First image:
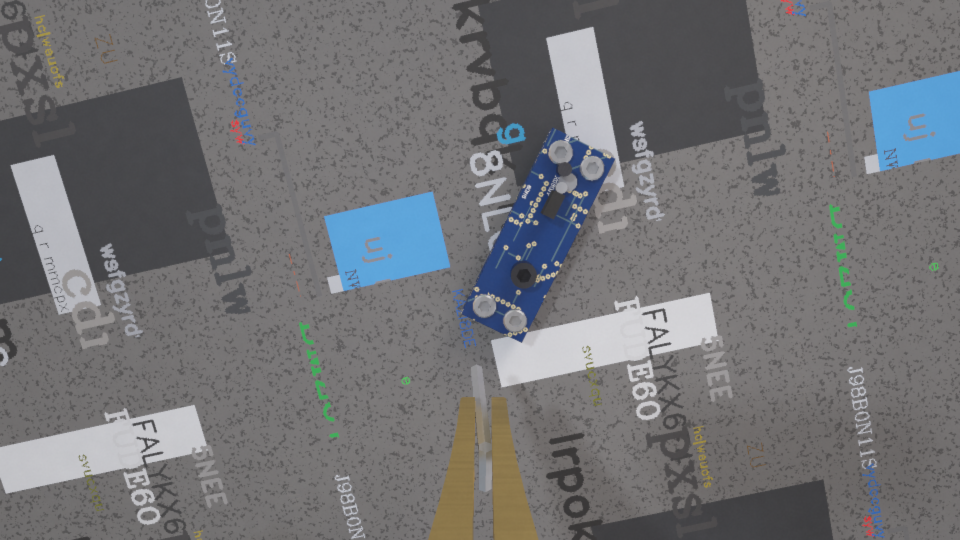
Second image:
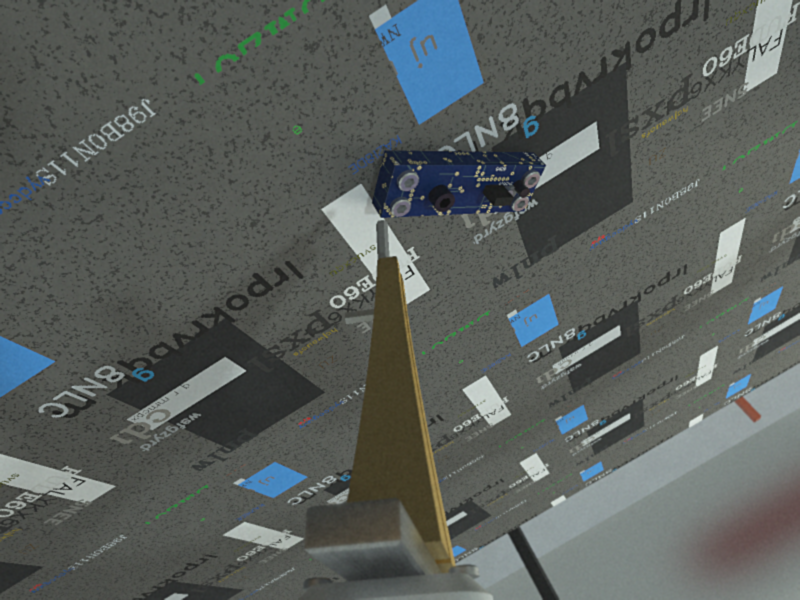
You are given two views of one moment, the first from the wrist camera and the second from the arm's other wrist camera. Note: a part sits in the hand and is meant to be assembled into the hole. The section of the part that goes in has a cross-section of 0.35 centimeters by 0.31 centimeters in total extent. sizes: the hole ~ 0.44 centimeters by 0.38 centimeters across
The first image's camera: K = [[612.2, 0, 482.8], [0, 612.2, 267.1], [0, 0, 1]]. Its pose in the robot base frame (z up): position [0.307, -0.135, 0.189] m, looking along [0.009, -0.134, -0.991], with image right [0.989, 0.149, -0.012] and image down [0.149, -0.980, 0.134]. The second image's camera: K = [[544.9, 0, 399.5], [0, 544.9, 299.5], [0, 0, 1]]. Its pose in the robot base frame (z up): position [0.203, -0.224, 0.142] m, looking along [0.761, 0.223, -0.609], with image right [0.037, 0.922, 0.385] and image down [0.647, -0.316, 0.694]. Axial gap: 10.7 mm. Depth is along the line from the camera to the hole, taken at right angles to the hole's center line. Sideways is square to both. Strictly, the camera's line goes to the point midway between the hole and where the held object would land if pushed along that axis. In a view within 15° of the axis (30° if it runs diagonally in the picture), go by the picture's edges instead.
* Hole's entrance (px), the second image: [445, 203]
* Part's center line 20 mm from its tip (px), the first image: [481, 418]
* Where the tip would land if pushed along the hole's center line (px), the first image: [477, 358]
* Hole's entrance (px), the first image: [523, 275]
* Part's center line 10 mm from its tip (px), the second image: [383, 249]
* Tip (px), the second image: [381, 223]
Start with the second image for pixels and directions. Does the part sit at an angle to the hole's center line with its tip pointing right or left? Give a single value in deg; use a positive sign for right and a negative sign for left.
21
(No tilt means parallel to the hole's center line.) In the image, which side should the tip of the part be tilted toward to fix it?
Left
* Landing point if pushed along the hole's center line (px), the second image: [369, 202]
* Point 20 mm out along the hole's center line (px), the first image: [528, 287]
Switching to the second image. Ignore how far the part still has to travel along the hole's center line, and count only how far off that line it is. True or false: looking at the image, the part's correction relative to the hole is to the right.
True
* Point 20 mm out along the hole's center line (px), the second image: [472, 240]
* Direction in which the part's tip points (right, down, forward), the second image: [-0.06, -0.84, 0.54]
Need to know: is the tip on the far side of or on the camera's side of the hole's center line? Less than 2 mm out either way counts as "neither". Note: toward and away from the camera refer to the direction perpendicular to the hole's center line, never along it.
Camera's side
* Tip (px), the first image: [476, 369]
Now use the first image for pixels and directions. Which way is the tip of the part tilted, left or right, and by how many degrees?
Left, 5 degrees
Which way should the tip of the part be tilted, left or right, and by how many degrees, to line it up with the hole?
Right, 5 degrees
